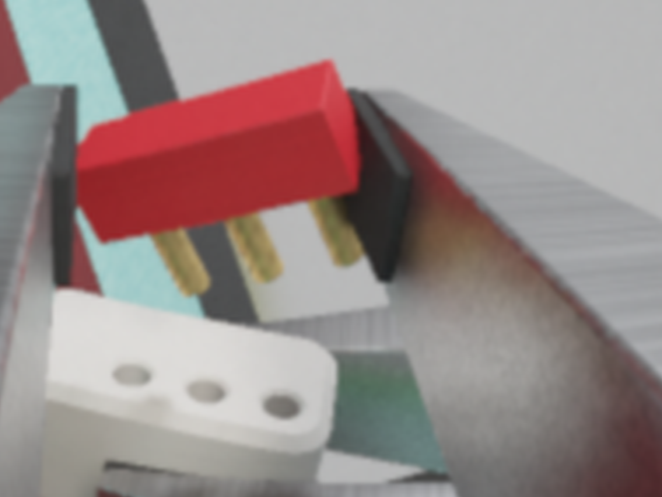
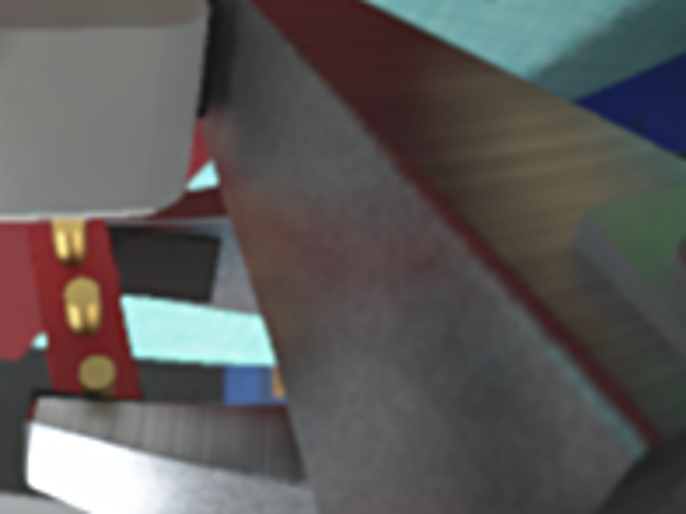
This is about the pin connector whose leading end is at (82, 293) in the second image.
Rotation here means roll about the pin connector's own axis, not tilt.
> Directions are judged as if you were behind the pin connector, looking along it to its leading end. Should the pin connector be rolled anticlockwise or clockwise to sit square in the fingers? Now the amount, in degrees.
anticlockwise, 19.0°
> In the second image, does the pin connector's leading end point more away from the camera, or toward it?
toward
